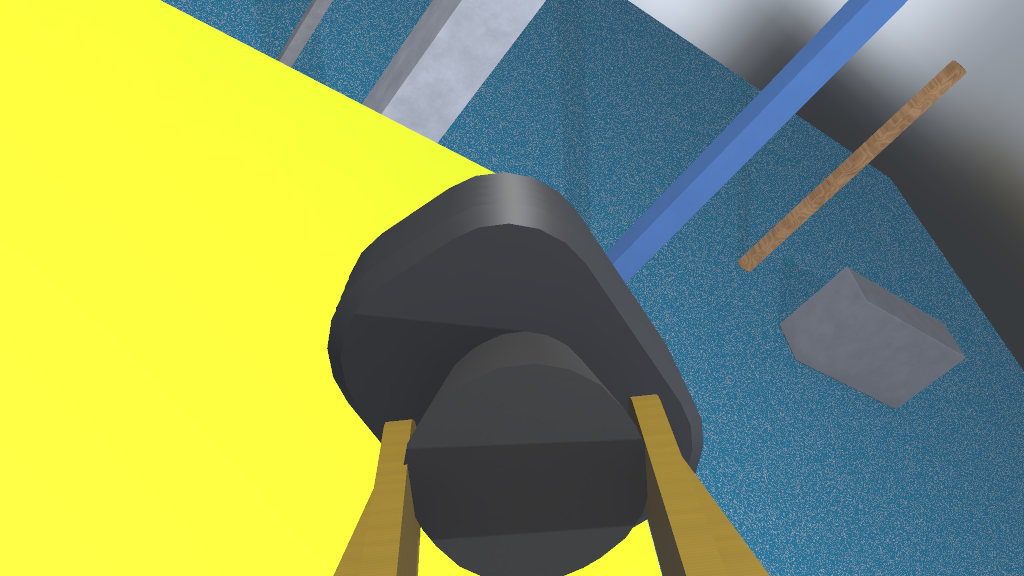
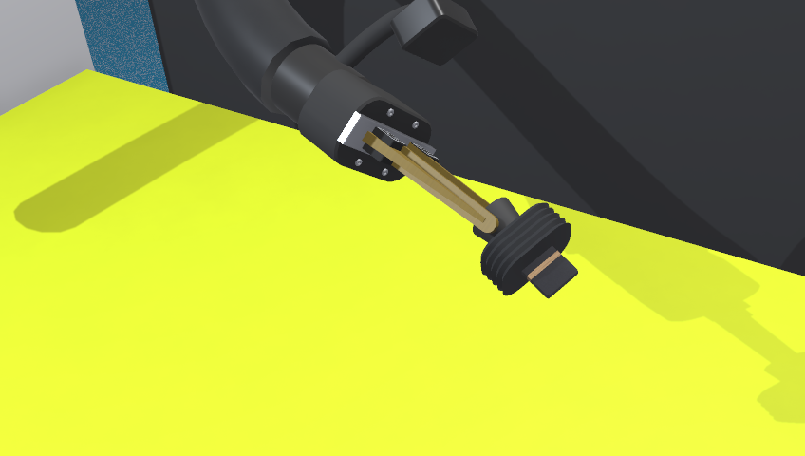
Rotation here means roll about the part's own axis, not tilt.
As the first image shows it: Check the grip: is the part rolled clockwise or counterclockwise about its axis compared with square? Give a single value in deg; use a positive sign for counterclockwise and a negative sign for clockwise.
+28.5

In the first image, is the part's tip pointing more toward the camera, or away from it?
away
